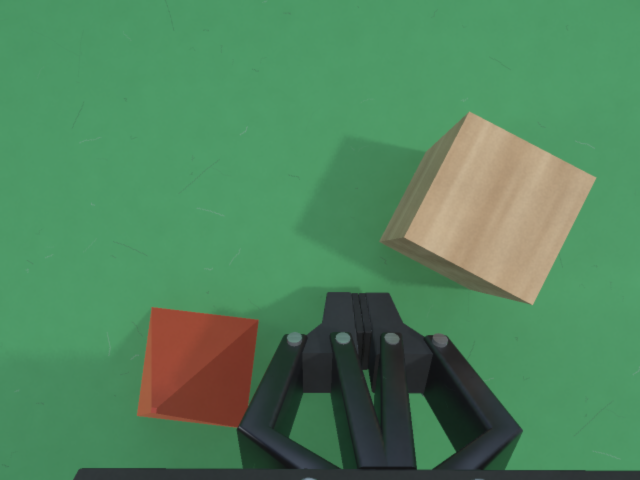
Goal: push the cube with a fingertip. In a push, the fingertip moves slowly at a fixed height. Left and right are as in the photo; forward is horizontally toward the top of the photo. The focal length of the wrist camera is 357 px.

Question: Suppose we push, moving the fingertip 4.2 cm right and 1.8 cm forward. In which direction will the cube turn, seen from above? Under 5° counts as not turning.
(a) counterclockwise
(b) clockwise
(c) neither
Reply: a
